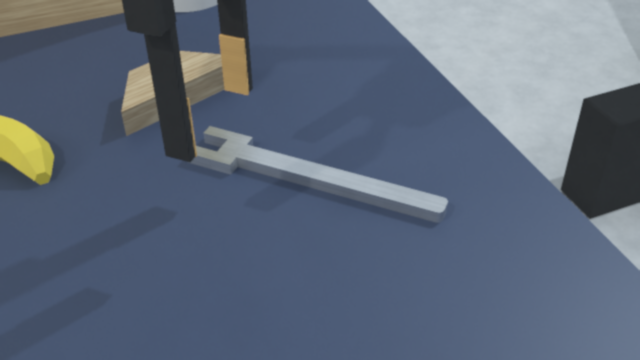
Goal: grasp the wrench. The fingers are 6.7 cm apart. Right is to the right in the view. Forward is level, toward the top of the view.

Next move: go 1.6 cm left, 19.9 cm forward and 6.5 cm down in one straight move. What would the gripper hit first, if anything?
The trapezoidal wooden block
